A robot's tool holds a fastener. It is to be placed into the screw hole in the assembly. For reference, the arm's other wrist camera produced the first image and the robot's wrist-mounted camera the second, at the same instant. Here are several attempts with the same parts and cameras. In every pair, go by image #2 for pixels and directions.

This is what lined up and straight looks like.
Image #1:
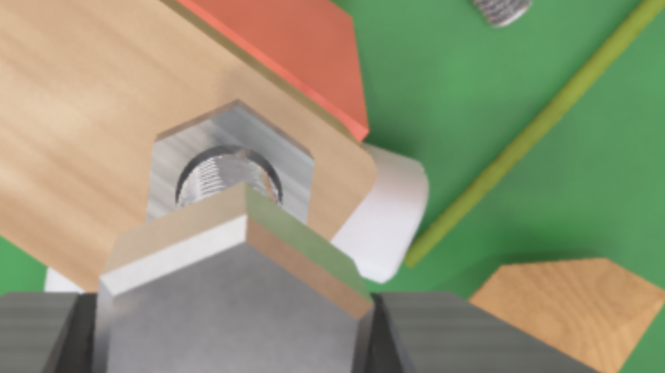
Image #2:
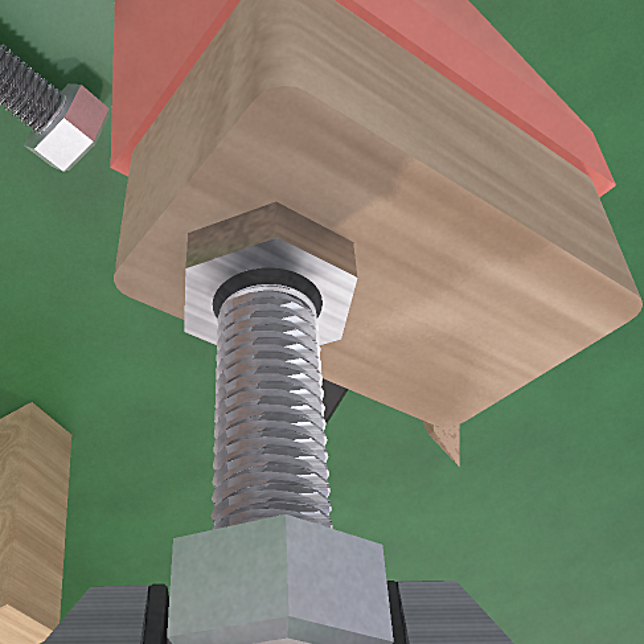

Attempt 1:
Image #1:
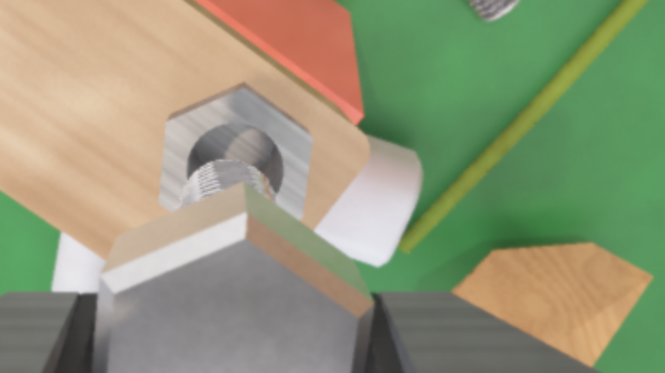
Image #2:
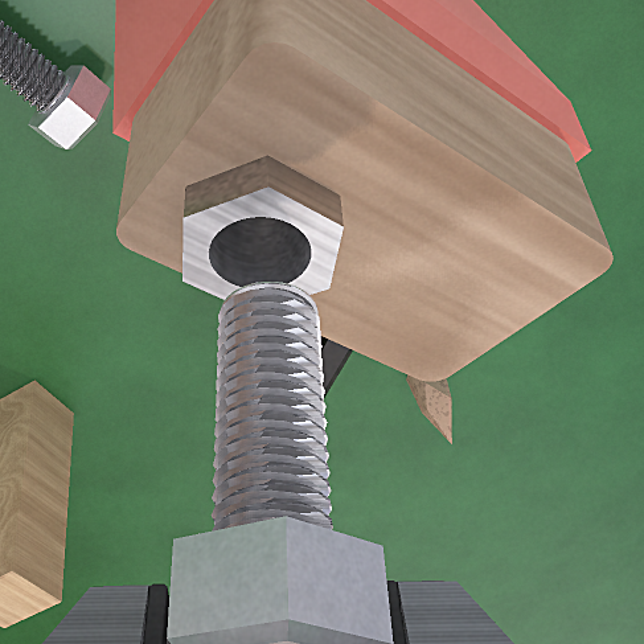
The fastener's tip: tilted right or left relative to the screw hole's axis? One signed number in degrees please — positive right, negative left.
0
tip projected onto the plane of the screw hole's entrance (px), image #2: x=267, y=246

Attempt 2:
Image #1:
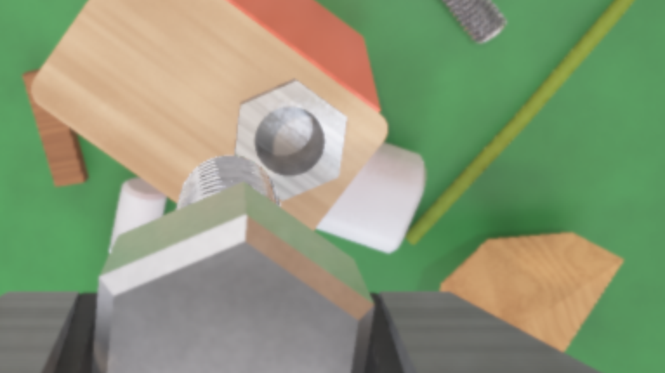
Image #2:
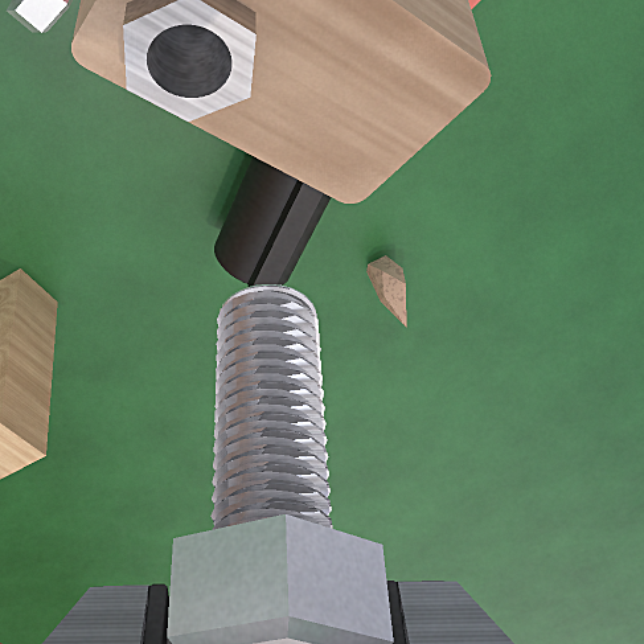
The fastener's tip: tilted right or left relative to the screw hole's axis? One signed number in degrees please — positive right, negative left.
0
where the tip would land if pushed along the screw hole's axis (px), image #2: x=261, y=64

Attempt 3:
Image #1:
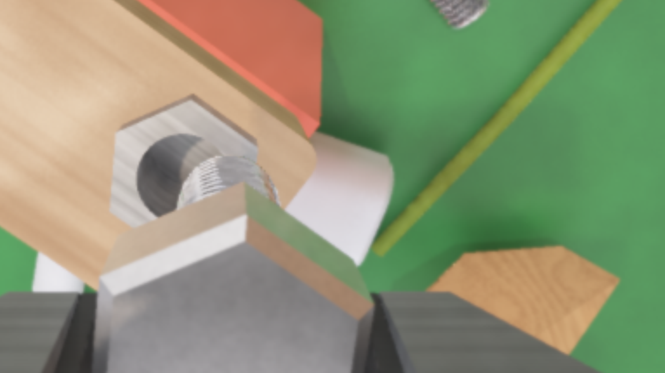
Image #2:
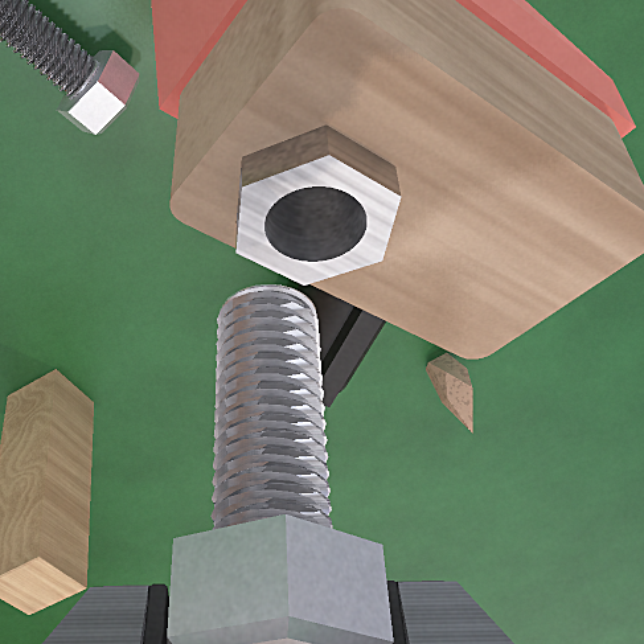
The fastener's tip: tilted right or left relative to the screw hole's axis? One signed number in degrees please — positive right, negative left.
0
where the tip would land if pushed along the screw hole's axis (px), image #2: x=266, y=233

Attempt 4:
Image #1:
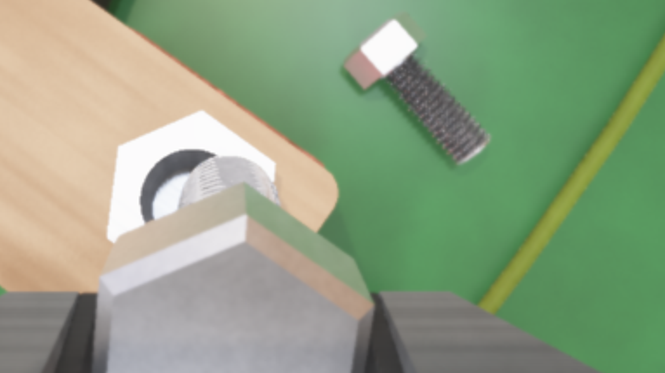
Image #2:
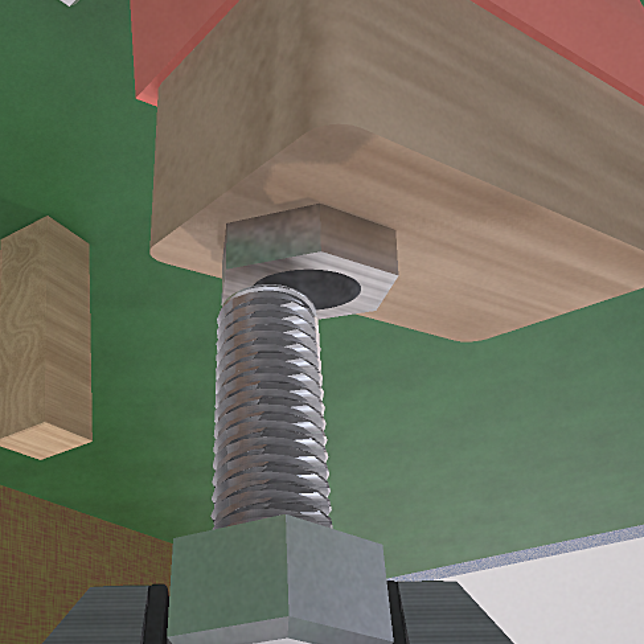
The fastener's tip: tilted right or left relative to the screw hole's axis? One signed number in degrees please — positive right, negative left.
-1
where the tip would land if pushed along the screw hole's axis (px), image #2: x=267, y=290

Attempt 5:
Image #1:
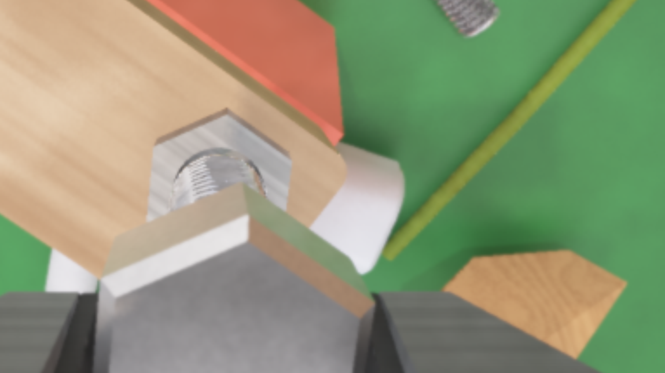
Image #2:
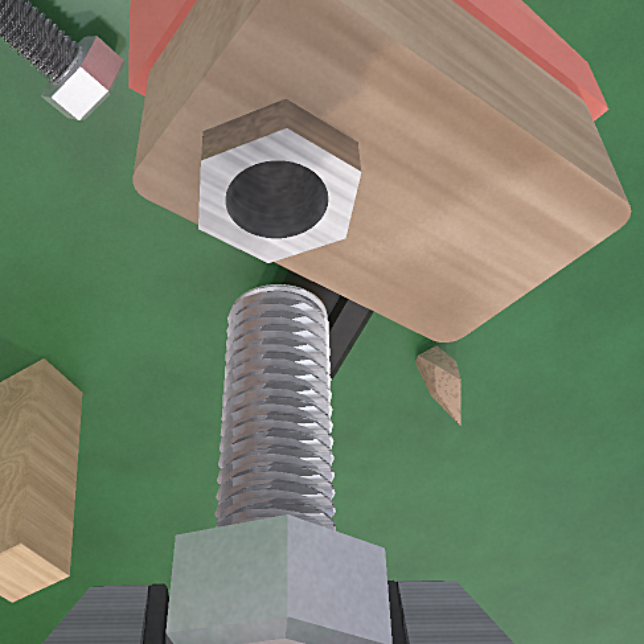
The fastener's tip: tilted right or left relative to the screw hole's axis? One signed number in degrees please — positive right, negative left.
1
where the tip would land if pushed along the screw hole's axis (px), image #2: x=276, y=222
